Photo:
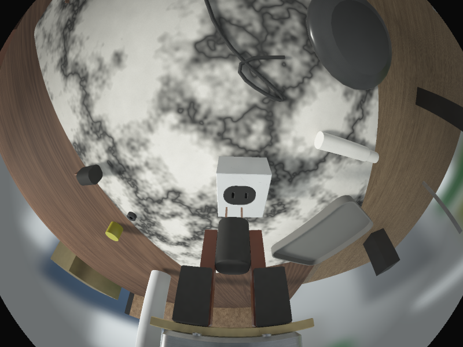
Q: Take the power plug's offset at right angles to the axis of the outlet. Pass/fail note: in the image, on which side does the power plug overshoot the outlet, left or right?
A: Left
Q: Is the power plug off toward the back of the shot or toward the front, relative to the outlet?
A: Toward the front
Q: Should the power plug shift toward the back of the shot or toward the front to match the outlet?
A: Toward the back
